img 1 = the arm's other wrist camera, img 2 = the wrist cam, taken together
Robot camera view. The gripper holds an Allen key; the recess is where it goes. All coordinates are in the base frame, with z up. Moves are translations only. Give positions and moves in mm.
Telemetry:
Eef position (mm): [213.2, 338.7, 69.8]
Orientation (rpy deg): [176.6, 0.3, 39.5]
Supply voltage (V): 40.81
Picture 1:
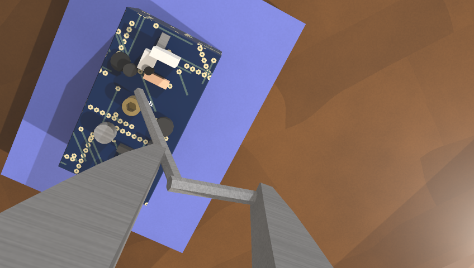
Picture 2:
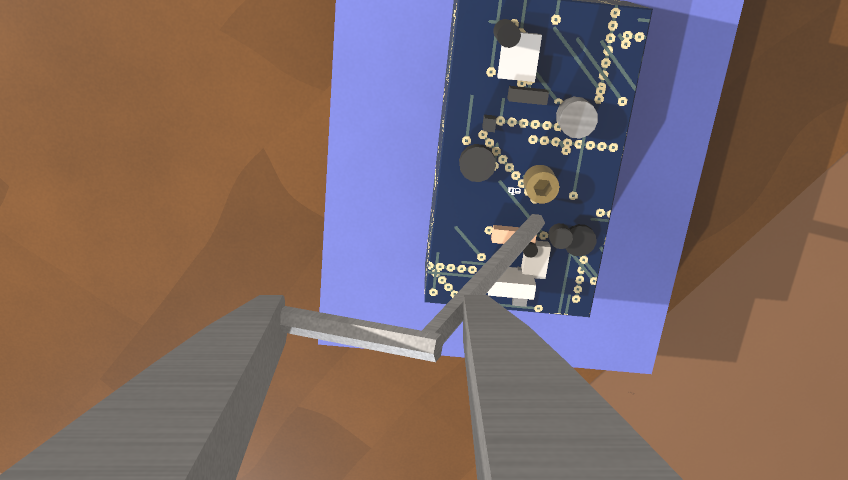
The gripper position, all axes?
[213.2, 338.7, 69.8]
